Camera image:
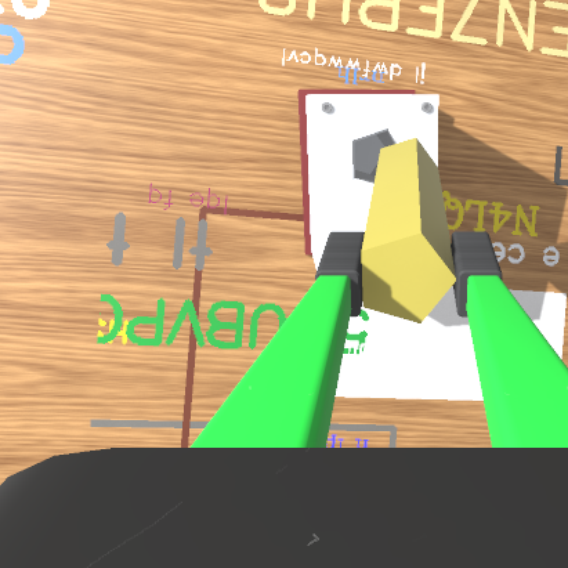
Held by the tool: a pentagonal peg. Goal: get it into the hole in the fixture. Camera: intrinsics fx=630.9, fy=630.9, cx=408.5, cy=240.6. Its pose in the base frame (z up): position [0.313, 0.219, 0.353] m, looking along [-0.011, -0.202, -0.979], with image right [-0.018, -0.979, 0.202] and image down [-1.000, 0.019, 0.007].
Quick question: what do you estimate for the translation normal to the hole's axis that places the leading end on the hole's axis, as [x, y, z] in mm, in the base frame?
[1.4, 8.8, 0.3]
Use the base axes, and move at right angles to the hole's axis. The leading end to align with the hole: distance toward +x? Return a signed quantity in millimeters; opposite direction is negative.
1.4
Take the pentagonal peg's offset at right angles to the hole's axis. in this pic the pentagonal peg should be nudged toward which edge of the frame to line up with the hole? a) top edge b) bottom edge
a
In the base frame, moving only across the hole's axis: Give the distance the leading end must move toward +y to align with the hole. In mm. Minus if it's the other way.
8.8
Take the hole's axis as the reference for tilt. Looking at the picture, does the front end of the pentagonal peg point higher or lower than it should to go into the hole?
higher
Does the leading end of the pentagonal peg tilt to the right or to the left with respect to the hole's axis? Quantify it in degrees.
Right, 11.8 deg
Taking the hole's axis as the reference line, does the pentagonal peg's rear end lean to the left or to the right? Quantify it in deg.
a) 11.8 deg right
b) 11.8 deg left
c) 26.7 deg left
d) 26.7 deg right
b
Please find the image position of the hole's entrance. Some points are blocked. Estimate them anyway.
[379, 159]
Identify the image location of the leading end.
[406, 167]
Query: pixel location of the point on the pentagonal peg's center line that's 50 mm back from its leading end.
[405, 203]
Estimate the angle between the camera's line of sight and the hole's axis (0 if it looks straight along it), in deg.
10.6 deg
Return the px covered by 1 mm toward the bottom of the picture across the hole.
2.3
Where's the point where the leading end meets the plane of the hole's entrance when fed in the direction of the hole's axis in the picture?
[399, 163]
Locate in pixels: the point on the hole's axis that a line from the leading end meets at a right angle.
[385, 163]
